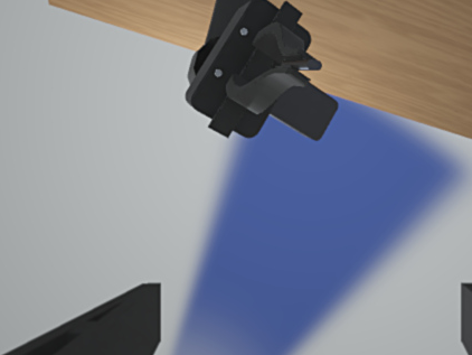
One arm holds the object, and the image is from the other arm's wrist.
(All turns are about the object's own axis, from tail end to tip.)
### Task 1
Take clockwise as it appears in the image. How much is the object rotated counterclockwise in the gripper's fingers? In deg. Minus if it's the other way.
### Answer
27
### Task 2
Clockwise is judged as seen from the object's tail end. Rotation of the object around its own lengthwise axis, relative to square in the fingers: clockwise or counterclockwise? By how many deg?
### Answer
clockwise, 27°
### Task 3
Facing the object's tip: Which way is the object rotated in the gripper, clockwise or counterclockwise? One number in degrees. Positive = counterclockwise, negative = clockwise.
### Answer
27
